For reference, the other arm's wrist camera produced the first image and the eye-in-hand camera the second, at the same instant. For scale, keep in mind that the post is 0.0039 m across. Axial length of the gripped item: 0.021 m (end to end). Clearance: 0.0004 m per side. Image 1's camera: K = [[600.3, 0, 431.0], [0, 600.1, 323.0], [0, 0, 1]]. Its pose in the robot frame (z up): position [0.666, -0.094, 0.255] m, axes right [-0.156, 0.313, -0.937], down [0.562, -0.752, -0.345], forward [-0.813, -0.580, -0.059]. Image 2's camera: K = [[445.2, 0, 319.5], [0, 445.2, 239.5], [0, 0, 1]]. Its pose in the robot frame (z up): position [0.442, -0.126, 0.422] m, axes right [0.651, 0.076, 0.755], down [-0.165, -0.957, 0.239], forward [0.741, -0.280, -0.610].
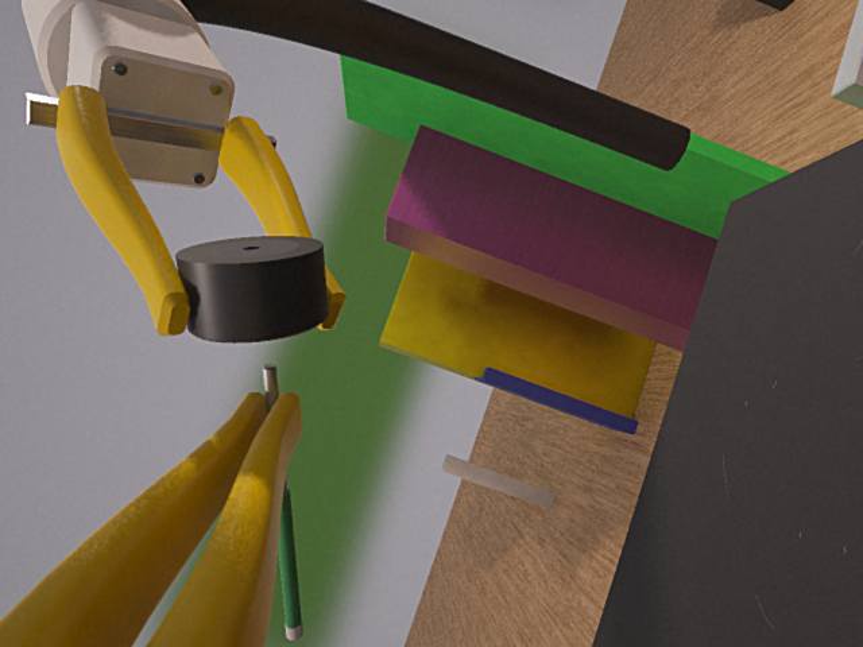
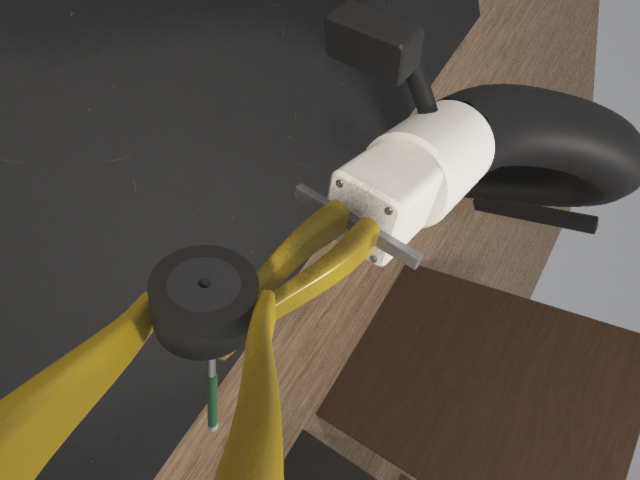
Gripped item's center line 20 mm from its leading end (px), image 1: [251, 250]
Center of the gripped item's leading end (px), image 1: [260, 320]
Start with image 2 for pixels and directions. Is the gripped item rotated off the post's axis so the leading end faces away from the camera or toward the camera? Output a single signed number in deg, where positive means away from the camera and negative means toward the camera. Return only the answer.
1
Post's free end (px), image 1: [269, 365]
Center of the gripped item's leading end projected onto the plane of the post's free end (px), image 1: [263, 358]
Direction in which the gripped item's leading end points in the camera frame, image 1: [0.02, 0.95, 0.31]
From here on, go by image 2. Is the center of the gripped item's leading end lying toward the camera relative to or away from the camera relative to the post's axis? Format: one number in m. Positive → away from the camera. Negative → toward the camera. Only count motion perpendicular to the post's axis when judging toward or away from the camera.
-0.0058
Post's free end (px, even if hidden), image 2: [210, 322]
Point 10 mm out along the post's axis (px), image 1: [266, 331]
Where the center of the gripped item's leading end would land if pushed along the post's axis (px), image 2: [205, 335]
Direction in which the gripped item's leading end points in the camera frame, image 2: [-0.17, 0.72, 0.68]
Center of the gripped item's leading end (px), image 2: [205, 317]
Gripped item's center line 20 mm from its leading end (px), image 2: [204, 284]
